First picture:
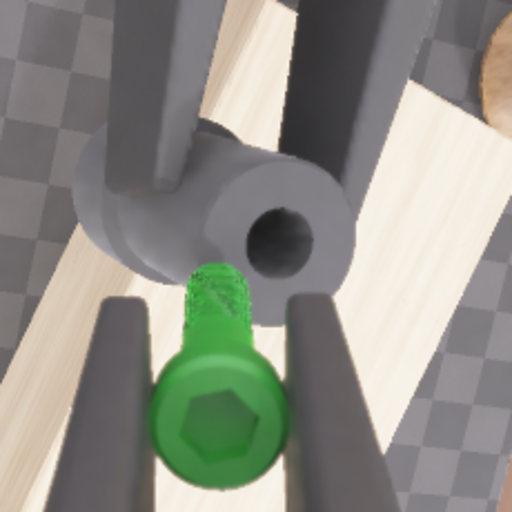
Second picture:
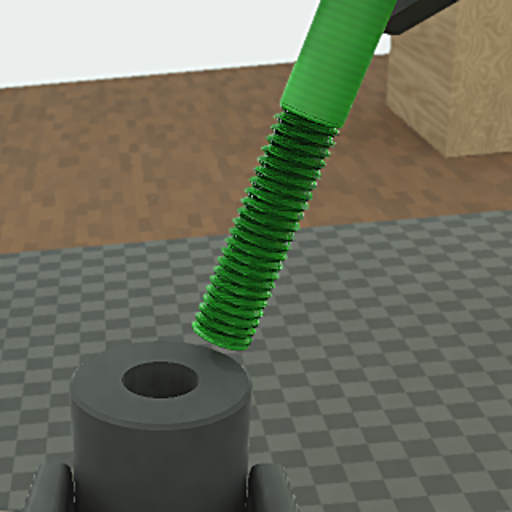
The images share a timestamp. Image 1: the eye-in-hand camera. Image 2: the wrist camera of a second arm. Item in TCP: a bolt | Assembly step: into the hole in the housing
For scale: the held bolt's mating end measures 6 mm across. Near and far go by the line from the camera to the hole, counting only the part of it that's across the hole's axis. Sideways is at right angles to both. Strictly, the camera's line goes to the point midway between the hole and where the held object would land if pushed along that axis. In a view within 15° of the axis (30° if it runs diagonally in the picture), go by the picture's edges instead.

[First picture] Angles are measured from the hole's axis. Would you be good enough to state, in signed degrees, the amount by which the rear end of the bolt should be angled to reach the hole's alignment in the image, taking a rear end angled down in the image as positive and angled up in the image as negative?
-9.3°
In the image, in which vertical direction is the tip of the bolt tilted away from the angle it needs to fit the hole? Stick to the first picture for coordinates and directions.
Up
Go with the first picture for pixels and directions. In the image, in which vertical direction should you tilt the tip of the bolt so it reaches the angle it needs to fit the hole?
Down
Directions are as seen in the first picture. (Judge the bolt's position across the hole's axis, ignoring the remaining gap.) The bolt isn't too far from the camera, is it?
No, it isn't.
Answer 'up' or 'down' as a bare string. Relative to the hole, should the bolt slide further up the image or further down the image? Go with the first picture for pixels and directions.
up
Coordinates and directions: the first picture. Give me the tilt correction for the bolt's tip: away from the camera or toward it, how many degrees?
Toward the camera, 18.4°
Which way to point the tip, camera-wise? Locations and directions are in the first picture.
Toward the camera.
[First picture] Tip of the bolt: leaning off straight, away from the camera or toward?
Away
